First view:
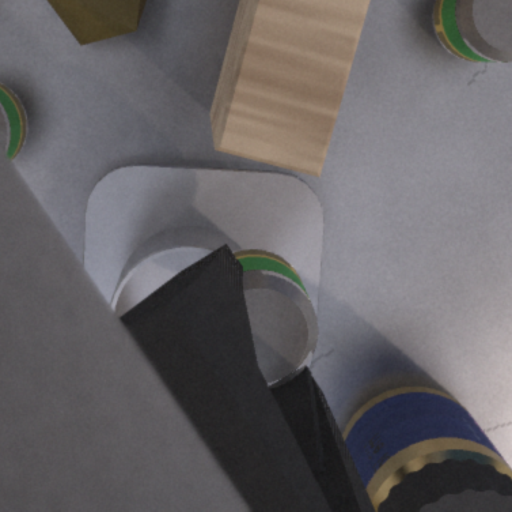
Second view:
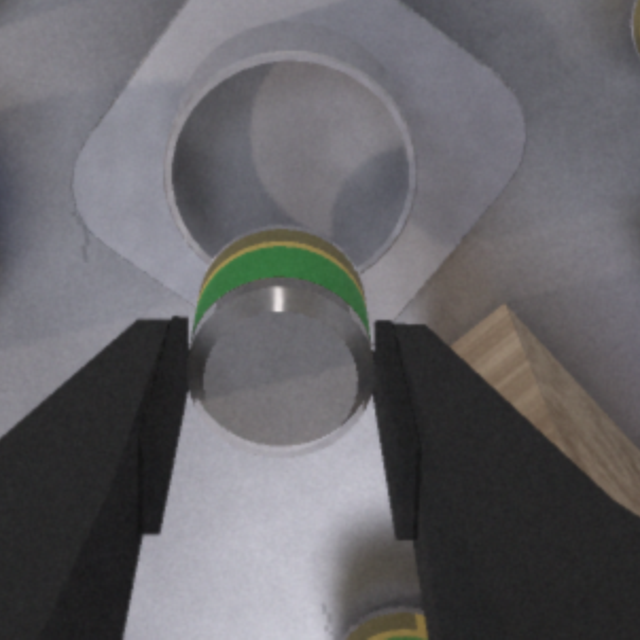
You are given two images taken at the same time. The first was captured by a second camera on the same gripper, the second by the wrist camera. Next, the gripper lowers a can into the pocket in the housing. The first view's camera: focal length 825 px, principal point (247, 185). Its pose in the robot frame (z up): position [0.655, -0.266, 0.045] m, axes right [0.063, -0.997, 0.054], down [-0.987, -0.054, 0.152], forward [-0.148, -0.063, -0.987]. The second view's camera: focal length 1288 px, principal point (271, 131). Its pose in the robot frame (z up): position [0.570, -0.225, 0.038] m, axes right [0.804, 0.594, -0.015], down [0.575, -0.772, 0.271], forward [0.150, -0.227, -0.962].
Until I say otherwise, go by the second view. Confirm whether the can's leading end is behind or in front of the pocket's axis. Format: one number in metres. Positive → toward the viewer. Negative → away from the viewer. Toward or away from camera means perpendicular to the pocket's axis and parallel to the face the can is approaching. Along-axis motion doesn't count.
-0.0146
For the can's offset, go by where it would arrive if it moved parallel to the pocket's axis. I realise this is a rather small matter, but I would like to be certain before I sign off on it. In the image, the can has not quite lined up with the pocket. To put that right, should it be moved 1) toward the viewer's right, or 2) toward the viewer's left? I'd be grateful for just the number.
1
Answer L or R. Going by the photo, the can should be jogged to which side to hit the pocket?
R
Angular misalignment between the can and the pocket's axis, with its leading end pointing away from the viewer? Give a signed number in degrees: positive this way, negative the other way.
0
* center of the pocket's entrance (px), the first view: (187, 323)
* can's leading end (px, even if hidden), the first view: (250, 296)
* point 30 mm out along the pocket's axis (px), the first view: (184, 378)
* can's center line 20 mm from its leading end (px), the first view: (257, 329)
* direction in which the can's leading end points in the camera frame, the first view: [-0.05, -0.15, 0.99]
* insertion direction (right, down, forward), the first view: [-0.05, -0.15, 0.99]
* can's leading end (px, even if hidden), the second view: (281, 297)
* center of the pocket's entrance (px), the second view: (290, 176)
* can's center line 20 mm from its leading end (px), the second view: (280, 366)
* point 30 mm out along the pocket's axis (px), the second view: (290, 261)
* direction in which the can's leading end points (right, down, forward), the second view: [0.01, -0.27, 0.96]
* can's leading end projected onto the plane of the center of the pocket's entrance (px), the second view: (282, 281)
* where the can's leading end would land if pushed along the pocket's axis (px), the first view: (249, 289)
